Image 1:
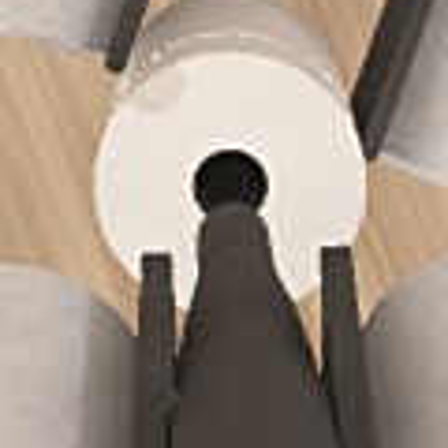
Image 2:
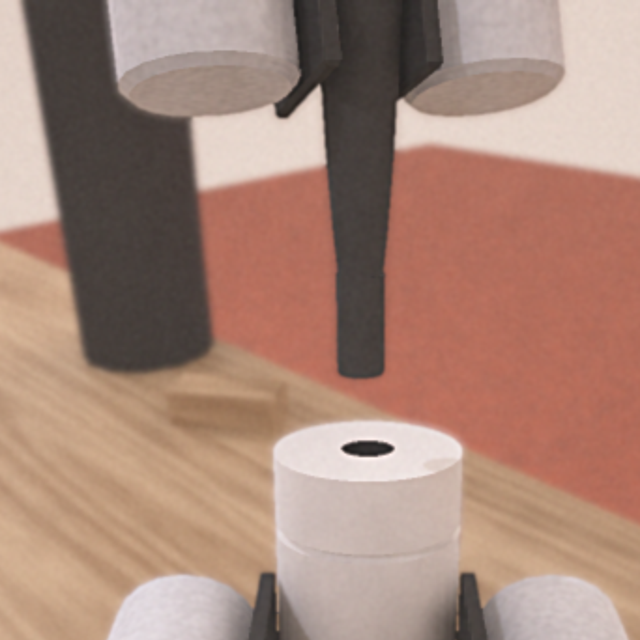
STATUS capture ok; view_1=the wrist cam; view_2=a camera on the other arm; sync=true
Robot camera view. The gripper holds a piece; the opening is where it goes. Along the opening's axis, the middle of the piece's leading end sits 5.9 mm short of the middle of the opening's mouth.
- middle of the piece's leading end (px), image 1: (233, 237)
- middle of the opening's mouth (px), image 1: (230, 186)
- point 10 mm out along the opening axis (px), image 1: (231, 236)
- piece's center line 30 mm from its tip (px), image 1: (252, 430)
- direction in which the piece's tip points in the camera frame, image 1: [-0.03, -0.15, 0.99]
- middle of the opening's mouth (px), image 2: (367, 448)
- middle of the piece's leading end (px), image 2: (361, 373)
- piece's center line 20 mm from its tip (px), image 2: (359, 102)
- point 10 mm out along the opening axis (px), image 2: (367, 324)
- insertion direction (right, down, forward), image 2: [0.00, 0.94, 0.33]
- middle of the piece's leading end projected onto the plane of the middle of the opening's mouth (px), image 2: (361, 443)
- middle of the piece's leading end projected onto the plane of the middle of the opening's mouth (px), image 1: (232, 208)

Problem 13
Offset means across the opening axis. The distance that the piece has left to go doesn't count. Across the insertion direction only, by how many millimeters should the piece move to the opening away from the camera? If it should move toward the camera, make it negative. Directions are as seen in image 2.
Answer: -1.2 mm

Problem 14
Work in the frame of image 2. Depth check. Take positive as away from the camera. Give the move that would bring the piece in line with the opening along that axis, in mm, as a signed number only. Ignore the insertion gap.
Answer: -1.2

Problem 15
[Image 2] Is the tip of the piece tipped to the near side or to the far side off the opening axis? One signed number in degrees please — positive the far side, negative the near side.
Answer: 2

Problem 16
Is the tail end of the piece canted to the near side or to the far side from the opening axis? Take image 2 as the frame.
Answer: near side

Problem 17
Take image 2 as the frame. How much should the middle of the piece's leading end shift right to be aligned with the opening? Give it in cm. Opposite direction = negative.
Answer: 0.05

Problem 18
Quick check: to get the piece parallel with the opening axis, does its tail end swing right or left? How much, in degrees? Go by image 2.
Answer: 0°
